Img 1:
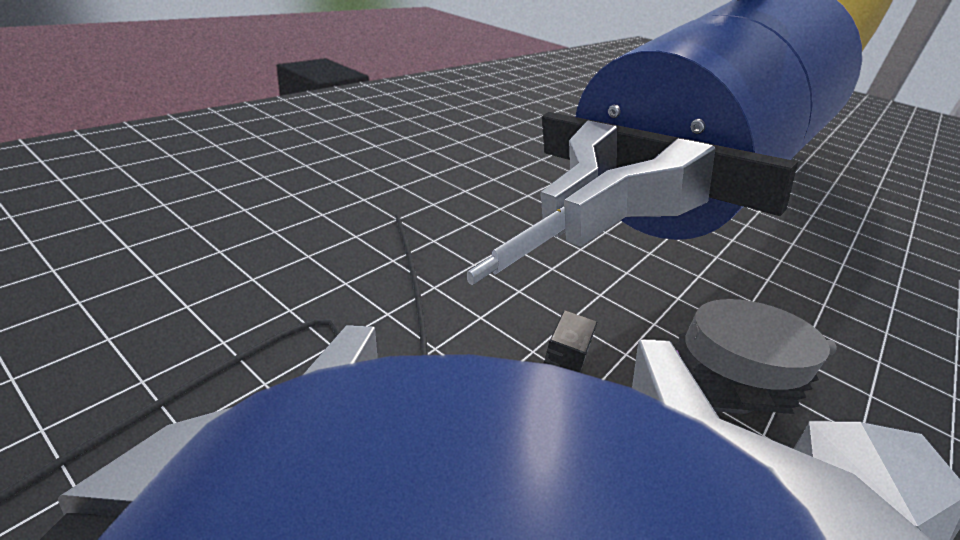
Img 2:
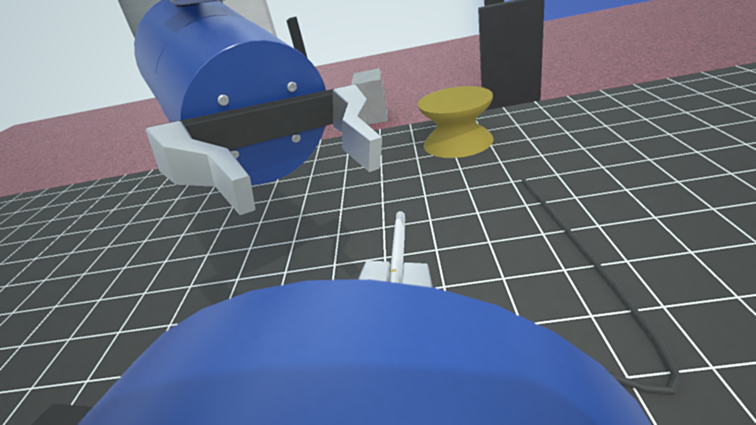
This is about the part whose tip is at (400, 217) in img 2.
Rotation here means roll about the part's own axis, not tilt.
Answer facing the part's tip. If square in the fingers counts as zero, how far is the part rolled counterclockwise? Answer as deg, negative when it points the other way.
-8
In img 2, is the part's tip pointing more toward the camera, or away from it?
away
